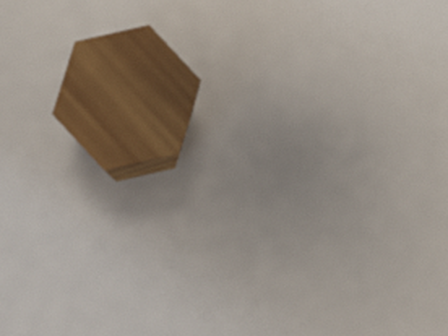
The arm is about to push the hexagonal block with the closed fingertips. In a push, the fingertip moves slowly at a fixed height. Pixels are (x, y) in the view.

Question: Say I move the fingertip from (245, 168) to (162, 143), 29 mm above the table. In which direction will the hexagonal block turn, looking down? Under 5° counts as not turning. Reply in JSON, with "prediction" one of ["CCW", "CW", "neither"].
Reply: {"prediction": "CW"}
